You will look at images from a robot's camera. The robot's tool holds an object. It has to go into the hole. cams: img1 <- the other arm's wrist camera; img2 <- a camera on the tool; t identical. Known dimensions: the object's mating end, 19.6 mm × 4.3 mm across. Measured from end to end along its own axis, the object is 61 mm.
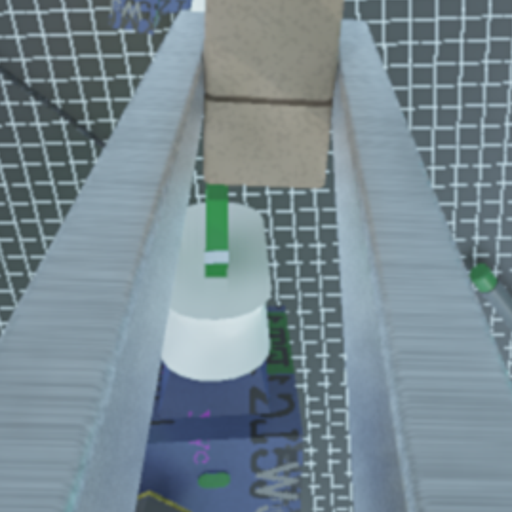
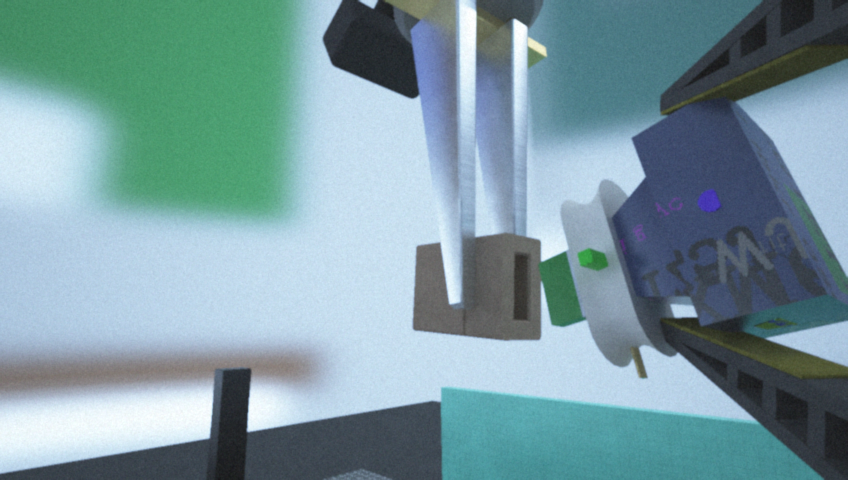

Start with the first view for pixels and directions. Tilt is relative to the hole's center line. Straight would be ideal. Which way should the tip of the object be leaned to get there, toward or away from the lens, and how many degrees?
Toward the lens, 18°
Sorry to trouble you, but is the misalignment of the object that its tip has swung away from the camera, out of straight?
Yes
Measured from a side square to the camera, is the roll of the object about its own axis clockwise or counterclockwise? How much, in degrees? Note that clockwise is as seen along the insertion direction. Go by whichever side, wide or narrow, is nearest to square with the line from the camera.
0°
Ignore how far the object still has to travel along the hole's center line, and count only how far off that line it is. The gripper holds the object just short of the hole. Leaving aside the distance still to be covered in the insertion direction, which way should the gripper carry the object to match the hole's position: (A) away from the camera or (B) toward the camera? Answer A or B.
B
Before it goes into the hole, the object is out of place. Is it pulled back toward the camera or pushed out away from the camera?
Pushed out
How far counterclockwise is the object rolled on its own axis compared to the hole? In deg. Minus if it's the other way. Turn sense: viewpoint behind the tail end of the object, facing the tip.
-5
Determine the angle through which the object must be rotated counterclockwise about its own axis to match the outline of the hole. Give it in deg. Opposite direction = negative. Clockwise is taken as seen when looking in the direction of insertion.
5
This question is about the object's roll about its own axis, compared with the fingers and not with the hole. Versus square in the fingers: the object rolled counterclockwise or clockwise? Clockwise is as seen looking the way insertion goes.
Clockwise
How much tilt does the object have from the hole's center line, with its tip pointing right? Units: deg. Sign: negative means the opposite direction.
-1
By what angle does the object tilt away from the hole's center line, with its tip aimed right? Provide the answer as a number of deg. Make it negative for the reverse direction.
-1
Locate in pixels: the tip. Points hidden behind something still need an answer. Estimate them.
[217, 180]
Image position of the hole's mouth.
[267, 120]
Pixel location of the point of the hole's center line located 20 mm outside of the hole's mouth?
[263, 201]
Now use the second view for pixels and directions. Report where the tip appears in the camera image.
[548, 295]
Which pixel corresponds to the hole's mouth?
[522, 287]
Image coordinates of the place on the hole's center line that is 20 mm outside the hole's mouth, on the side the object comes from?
[573, 286]
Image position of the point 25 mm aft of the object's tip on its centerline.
[627, 264]
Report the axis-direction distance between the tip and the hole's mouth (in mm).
18
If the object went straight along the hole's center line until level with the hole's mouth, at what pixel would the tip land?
[503, 294]
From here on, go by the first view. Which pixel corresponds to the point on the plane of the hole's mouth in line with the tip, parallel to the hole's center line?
[218, 108]
